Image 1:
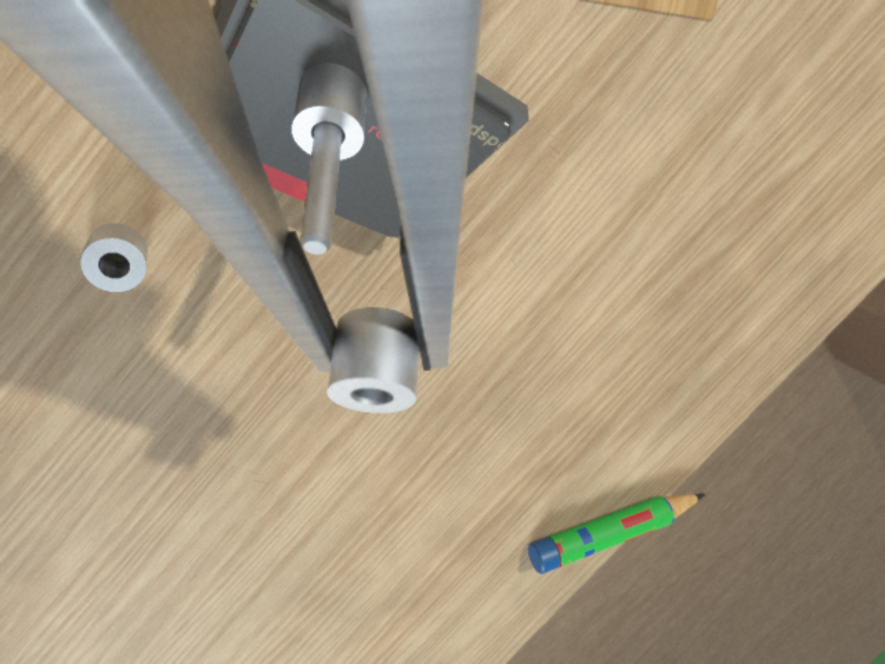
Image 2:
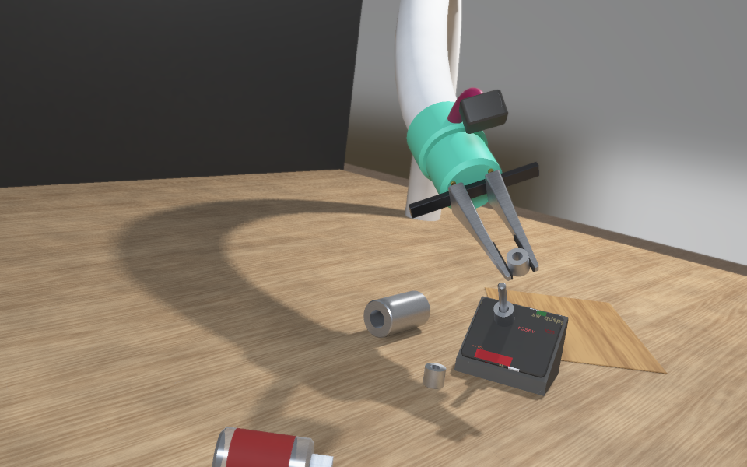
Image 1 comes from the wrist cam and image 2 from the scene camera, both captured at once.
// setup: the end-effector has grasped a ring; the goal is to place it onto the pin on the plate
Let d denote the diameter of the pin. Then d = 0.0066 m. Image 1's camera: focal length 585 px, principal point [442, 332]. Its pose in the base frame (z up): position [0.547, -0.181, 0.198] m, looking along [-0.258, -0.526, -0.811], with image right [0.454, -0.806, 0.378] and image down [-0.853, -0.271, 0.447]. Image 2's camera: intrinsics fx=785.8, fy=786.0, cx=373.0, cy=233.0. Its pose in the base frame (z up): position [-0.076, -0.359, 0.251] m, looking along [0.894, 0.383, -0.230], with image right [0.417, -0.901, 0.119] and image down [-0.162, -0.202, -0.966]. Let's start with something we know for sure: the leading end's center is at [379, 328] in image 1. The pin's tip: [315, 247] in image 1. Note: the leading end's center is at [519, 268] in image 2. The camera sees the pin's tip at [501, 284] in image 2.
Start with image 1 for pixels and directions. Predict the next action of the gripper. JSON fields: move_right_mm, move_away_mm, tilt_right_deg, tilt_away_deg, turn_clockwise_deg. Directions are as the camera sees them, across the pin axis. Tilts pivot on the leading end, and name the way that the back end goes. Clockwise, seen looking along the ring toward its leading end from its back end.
{"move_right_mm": -14.3, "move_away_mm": 0.3, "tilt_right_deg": 3, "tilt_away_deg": 1, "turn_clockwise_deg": 0}
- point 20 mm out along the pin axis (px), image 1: [305, 331]
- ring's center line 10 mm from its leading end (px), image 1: [374, 373]
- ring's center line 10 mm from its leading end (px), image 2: [517, 260]
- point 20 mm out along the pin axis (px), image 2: [500, 269]
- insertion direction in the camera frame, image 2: [0.17, 0.65, 0.74]
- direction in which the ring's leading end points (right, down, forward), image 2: [0.22, 0.65, 0.73]
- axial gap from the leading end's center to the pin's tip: 18.0 mm
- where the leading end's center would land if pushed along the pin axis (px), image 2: [519, 282]
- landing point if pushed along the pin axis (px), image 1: [382, 254]
